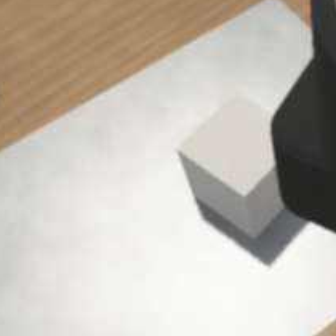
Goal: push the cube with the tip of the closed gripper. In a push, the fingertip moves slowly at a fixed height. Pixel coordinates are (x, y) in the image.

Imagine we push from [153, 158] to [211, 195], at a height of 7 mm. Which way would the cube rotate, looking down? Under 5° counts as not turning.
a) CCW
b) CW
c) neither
a
